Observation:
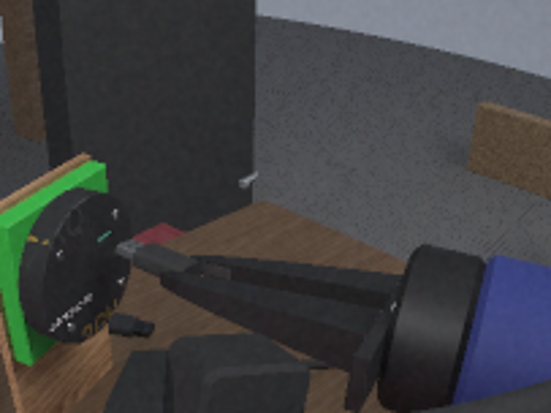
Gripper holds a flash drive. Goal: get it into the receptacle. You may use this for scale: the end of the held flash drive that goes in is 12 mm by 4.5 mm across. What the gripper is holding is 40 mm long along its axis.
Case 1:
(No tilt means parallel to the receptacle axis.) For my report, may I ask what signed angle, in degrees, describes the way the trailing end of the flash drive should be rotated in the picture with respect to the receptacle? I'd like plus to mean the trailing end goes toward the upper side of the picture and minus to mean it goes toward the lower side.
+6.8°
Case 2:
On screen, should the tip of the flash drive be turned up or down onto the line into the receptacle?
down
